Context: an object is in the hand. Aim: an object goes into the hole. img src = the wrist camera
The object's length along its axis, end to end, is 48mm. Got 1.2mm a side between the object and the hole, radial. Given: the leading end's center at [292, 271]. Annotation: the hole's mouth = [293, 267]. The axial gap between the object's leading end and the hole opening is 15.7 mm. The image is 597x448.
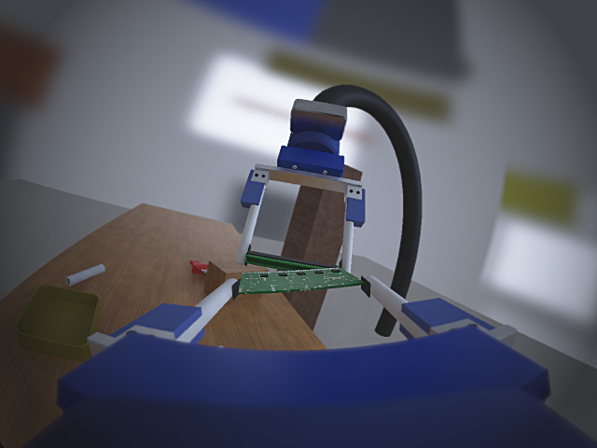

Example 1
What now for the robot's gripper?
Tilt the object's tail end 11° left and 3° up in the image, pivoting on its leading end. Turn it 11° clockwise, as seen from its tail end. Then push it straight in.
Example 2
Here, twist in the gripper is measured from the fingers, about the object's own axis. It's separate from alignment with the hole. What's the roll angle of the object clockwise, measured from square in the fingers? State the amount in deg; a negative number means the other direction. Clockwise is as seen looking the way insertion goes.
0
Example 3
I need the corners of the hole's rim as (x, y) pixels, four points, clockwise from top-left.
[247, 257], [340, 272], [339, 277], [246, 261]
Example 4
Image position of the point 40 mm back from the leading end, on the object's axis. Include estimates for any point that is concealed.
[302, 286]
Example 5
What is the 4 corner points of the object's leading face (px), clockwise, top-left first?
[244, 272], [337, 267], [337, 269], [244, 274]
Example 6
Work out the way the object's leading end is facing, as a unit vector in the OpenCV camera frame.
[-0.20, -0.03, 0.98]
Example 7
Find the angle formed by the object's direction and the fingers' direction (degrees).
11°
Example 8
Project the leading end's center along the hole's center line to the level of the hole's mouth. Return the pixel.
[292, 268]
